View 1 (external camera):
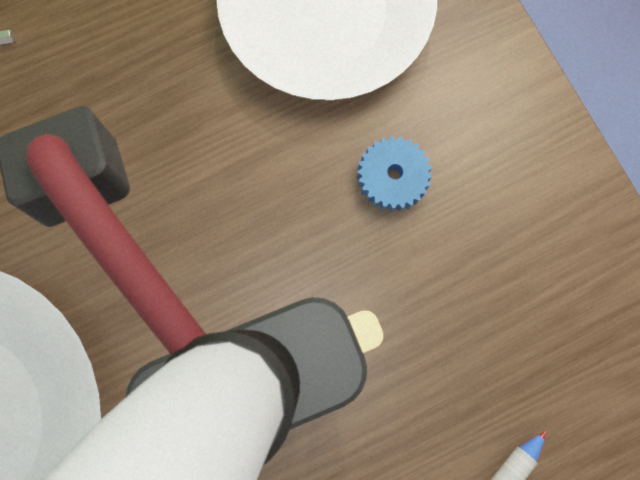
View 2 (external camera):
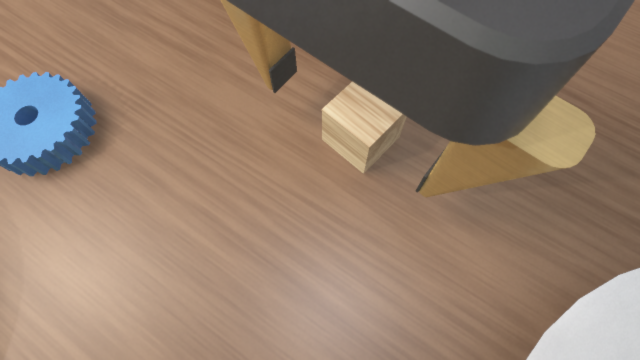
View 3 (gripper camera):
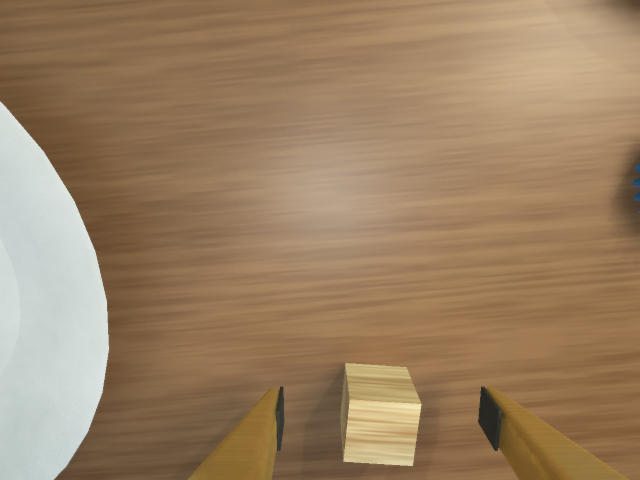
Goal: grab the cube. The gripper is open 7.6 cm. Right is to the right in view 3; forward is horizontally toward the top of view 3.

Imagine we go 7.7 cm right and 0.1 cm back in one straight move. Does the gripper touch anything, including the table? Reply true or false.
true
